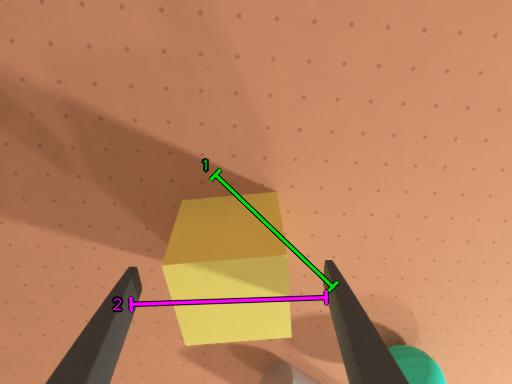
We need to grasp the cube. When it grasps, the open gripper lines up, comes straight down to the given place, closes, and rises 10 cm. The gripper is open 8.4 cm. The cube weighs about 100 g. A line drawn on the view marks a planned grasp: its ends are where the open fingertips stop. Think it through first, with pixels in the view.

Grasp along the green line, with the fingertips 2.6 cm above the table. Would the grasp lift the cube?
Open fingertips: [215, 174] and [332, 286]
Way in: clear.
The fingers overlap it by 2.3 cm from their tips.
They meet a corner or a slope.
That's too steep for friction to hold.
Answer: No.
